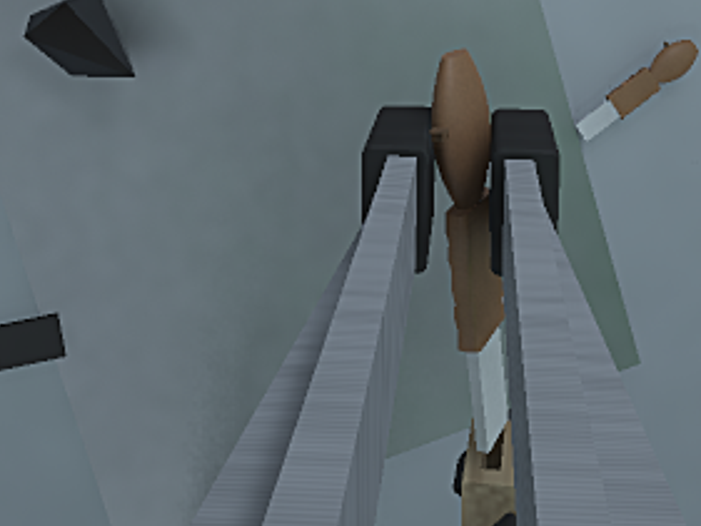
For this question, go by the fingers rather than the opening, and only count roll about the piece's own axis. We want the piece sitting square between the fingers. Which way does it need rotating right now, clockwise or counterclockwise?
It needs rotating counterclockwise, by 23°.
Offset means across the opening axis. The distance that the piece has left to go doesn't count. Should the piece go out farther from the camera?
Yes
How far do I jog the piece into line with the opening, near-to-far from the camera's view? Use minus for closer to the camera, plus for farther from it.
+2.4 mm
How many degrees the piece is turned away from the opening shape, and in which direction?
17° clockwise
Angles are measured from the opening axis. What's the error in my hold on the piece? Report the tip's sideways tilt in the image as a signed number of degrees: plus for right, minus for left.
6°
